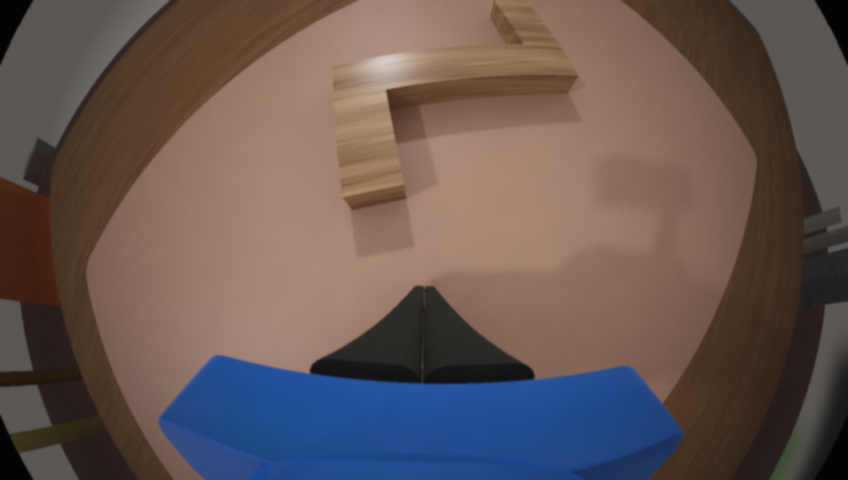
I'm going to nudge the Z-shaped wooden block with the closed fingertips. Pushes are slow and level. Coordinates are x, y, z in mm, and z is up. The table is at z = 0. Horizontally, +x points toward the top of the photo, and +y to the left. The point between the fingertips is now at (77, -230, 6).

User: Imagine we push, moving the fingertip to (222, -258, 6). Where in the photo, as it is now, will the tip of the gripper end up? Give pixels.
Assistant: (467, 61)

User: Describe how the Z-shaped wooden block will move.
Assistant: It slides along with almost no turn.
